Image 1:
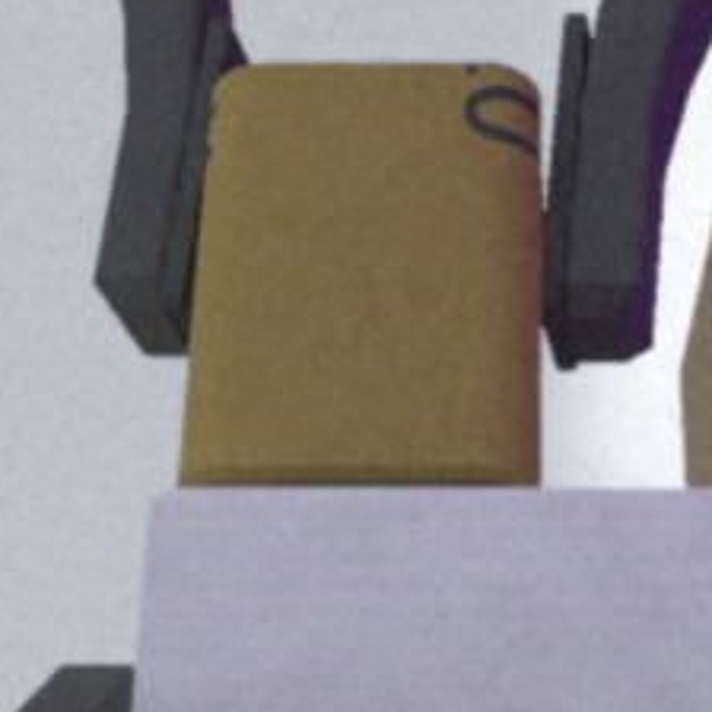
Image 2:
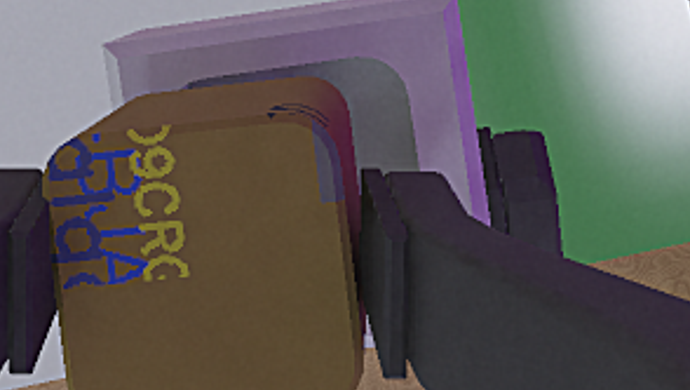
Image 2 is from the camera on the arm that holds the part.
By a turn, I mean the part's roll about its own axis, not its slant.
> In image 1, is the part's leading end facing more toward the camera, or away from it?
Toward
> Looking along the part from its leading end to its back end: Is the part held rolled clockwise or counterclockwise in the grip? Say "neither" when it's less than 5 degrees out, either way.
Clockwise
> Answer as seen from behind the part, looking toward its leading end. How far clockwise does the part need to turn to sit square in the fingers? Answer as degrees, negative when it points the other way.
+7.4
